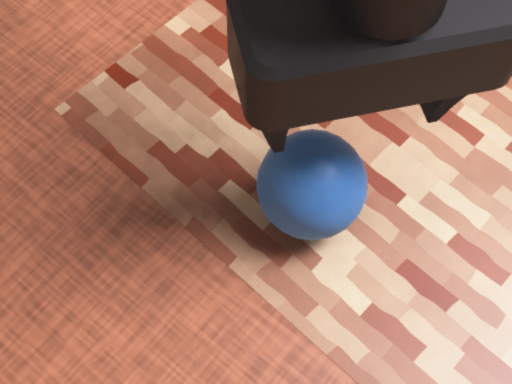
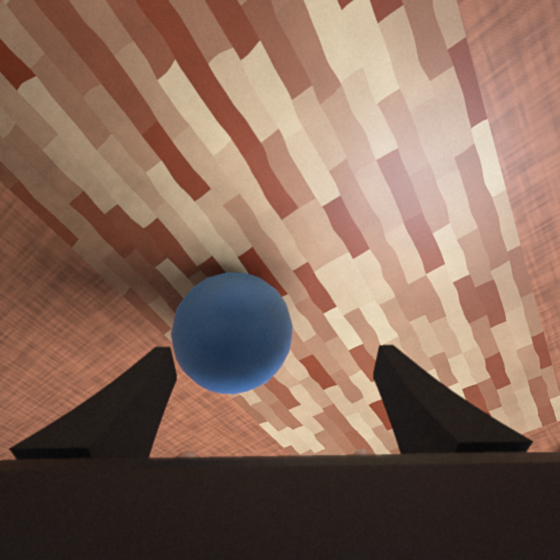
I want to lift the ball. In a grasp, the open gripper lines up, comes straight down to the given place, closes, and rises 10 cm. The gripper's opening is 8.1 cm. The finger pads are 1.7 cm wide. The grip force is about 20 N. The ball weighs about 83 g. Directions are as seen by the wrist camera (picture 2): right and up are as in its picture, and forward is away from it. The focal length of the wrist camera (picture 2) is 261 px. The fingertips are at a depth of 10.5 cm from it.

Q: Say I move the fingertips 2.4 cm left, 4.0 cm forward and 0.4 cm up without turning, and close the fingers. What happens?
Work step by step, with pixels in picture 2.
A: Open fingertips: (159, 332) and (305, 331)
Their height above the table: 3.2 cm
Way in: clear.
The fingers overlap it by 3.2 cm from their tips.
Width at the pads: 6.3 cm
Once gripped, the pads press on it head-on.
Weight: about 83 g
Center of mass: (234, 330), 0.1 cm horizontally from the middle of where it's gripped
The pads can hold that.
Answer: It's held firmly, and lifts cleanly.
